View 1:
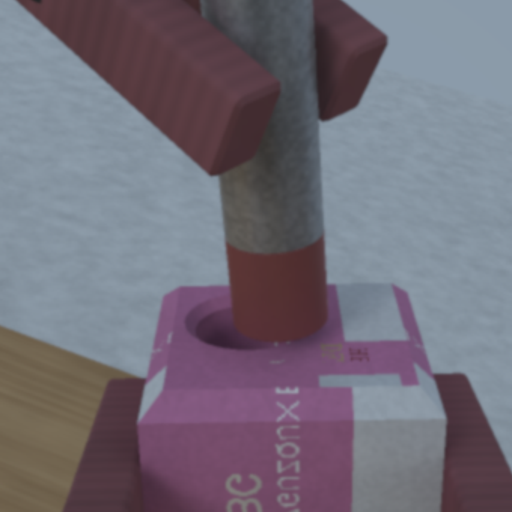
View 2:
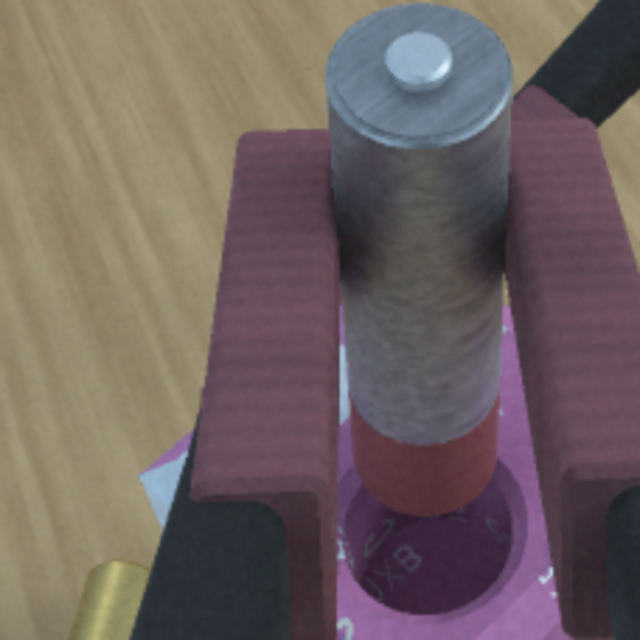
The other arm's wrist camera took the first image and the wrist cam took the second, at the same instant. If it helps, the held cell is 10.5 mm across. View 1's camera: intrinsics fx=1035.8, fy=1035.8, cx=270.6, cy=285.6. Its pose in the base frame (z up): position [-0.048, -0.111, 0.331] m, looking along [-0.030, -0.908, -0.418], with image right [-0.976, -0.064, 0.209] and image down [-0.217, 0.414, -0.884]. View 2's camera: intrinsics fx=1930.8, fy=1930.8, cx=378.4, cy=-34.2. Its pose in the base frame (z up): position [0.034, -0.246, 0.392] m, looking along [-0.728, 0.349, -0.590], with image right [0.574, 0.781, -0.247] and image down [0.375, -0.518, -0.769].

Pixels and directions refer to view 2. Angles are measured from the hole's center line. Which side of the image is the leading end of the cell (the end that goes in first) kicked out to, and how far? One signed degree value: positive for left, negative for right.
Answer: 5°

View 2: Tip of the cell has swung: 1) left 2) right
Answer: 1

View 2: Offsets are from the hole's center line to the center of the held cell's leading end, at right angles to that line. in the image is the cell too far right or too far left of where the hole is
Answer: too far right

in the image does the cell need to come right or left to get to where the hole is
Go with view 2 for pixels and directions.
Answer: left

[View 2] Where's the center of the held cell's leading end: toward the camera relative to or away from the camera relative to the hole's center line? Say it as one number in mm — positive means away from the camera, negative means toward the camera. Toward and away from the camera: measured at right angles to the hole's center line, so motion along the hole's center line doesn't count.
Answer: 4.8

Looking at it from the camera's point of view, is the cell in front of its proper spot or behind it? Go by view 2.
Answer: behind

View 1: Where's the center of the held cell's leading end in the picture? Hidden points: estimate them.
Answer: (280, 319)

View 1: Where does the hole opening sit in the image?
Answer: (249, 319)

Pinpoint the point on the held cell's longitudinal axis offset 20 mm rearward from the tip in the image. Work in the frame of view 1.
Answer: (267, 148)

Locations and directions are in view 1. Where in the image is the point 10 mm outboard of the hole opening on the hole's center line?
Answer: (247, 237)

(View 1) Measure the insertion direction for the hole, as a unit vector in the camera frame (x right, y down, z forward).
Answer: [0.01, 0.91, 0.41]

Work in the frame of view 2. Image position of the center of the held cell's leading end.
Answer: (424, 451)

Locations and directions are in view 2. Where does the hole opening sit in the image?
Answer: (425, 525)

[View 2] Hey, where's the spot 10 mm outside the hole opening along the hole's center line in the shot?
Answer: (411, 458)

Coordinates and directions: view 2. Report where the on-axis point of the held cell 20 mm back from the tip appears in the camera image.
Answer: (422, 302)

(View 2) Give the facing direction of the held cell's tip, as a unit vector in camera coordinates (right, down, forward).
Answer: [0.03, 0.67, 0.74]

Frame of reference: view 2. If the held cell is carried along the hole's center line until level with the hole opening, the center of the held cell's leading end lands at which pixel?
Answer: (427, 462)

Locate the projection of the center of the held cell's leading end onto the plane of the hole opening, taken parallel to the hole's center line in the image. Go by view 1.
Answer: (281, 332)

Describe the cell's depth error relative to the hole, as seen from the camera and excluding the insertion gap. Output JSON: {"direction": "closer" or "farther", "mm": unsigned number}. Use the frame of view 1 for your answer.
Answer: {"direction": "closer", "mm": 3.5}

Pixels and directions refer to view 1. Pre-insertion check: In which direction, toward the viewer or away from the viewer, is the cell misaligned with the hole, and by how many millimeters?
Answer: Toward the viewer, 3.5 mm
